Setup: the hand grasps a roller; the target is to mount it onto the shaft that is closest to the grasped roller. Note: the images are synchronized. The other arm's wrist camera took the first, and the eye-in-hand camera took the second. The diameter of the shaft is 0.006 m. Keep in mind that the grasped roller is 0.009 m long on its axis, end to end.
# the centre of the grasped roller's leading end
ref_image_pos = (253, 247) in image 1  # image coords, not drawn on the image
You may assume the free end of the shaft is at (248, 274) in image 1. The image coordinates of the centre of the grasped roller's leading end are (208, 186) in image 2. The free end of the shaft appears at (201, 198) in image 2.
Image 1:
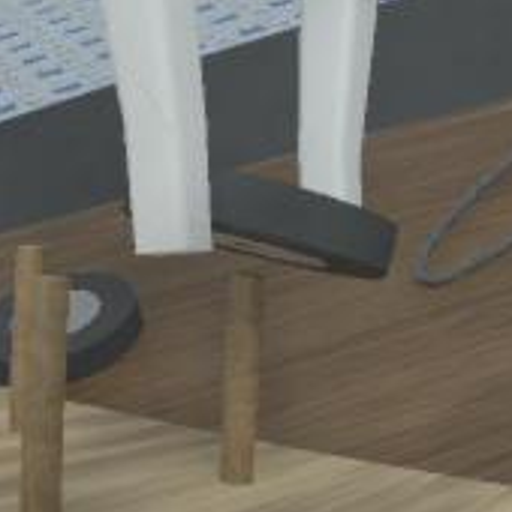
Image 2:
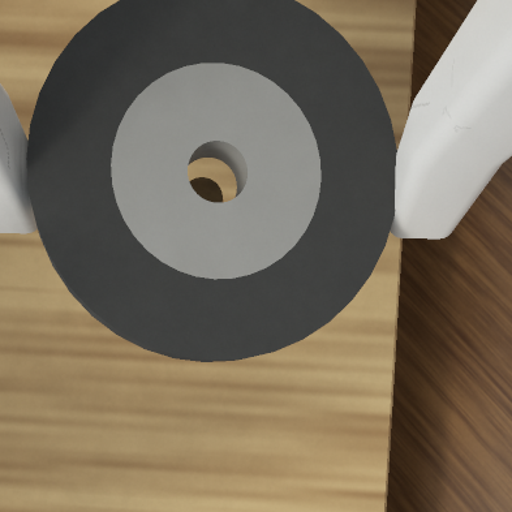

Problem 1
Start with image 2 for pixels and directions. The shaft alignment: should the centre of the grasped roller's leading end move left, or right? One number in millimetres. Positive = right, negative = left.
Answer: -1.3
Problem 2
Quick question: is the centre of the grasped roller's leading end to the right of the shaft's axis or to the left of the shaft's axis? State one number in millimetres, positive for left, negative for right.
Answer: -1.3
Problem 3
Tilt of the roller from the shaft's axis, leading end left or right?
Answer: left
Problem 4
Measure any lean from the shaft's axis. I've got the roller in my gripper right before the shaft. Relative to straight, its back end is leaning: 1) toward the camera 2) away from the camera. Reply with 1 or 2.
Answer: 1
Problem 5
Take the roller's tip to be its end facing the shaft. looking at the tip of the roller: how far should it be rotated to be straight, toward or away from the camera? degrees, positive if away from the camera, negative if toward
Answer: -7°
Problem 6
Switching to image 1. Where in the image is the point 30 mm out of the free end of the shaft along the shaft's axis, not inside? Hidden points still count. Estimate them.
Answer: (264, 103)
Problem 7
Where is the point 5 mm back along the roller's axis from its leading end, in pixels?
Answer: (260, 219)
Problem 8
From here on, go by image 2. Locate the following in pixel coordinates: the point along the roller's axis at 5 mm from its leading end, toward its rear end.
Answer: (213, 178)
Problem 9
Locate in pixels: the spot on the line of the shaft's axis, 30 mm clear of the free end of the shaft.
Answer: (185, 123)
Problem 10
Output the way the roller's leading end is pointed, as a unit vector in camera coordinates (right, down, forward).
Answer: [-0.15, -0.08, 0.99]
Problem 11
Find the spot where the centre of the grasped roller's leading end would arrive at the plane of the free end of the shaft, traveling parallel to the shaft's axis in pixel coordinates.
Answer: (210, 196)
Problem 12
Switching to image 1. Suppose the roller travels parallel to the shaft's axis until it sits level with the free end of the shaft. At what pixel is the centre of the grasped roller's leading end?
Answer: (251, 274)
